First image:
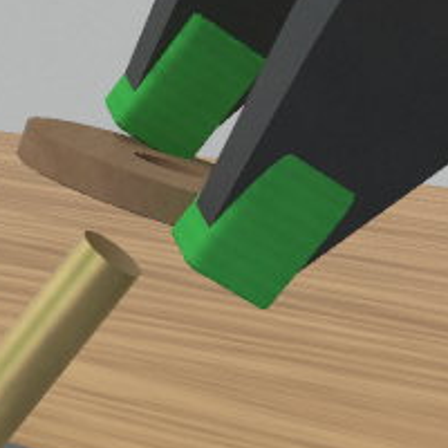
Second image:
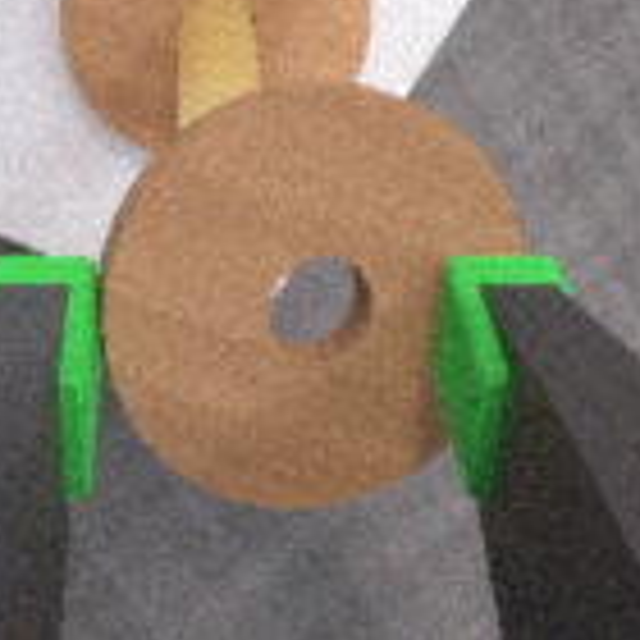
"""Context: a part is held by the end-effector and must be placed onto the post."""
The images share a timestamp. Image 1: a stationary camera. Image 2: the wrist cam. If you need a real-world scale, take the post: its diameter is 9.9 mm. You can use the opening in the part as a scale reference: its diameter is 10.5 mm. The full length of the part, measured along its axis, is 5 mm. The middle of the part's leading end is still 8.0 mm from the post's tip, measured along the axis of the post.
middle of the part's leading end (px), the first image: (157, 199)
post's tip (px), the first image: (112, 253)
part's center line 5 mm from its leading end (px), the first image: (168, 165)
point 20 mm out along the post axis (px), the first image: (200, 141)
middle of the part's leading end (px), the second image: (304, 293)
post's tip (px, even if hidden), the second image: (226, 218)
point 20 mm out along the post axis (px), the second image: (232, 329)
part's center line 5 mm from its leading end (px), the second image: (320, 309)
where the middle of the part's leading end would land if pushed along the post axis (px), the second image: (298, 251)
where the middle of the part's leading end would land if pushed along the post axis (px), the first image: (123, 241)
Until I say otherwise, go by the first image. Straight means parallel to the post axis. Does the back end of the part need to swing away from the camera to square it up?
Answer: No
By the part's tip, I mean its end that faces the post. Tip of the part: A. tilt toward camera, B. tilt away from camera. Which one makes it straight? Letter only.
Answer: B
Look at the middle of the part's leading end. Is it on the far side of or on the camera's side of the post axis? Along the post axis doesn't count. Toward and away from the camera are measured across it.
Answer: far side
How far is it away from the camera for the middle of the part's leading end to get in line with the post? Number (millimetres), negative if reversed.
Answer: -9
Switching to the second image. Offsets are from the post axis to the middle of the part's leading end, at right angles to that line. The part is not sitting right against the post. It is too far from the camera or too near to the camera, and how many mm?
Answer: Too far from the camera, by 5 mm.
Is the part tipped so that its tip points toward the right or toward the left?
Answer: Its tip points toward the left.
